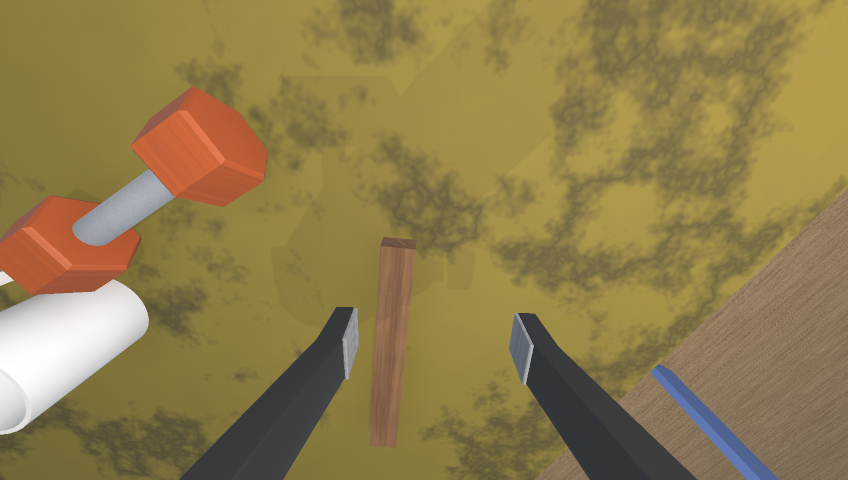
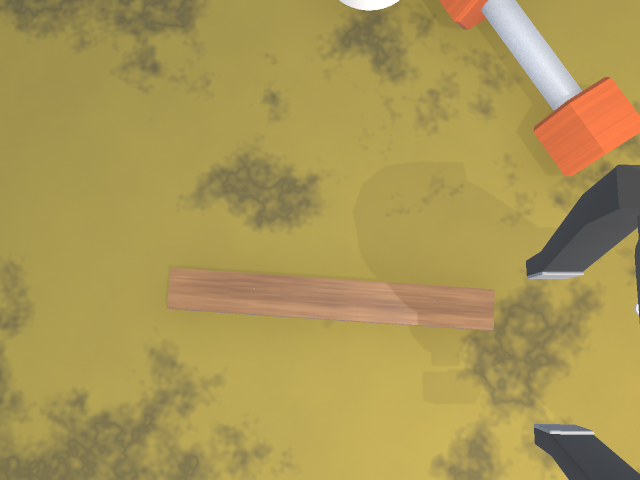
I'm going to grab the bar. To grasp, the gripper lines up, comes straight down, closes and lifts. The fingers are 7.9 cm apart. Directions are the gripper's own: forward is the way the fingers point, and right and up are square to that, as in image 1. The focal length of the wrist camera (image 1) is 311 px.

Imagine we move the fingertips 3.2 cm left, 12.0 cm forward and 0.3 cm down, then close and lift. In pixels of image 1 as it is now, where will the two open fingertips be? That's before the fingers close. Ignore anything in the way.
[348, 242] and [438, 245]

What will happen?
It's held firmly, and lifts cleanly.

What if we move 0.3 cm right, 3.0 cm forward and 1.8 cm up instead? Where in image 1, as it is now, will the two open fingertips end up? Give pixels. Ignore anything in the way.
[371, 268] and [506, 273]

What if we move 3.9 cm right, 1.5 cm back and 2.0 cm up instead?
[437, 311] and [611, 317]

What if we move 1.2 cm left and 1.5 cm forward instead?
[341, 308] and [482, 313]

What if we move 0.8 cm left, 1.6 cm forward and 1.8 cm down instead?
[350, 334] and [486, 338]
